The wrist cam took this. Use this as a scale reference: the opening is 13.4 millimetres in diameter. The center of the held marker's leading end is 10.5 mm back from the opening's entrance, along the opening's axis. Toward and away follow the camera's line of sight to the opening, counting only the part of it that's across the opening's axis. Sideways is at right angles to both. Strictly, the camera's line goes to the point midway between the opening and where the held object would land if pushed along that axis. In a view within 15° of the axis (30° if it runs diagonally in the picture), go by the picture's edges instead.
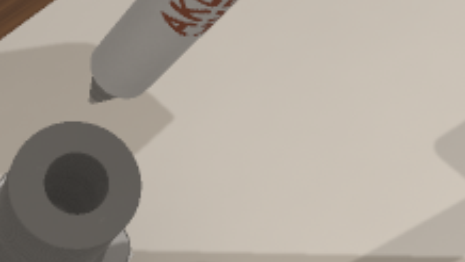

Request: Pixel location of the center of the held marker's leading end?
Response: (91, 101)

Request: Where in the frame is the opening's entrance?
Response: (77, 182)

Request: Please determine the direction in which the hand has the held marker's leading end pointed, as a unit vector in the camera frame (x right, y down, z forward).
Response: [-0.52, 0.44, 0.73]

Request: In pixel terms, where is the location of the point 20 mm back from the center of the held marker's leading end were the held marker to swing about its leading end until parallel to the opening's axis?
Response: (114, 60)

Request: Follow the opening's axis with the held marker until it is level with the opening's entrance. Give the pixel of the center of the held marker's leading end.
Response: (81, 119)

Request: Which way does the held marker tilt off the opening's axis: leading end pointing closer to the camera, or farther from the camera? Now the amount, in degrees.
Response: 4.9 degrees closer

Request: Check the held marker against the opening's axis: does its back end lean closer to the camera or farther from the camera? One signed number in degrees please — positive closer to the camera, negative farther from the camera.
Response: -4.9

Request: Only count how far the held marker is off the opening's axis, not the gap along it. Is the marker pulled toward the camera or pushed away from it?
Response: pushed

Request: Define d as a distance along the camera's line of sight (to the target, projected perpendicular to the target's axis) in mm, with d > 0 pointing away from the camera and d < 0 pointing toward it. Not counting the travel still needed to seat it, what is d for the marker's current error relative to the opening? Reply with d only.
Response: 12.7

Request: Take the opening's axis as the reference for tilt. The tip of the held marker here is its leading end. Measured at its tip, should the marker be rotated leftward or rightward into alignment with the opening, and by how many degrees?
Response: Rightward, 6.8°

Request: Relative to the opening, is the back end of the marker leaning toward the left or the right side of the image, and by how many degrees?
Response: Toward the right side, 6.8 degrees

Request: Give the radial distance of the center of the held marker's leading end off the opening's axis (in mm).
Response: 14.0
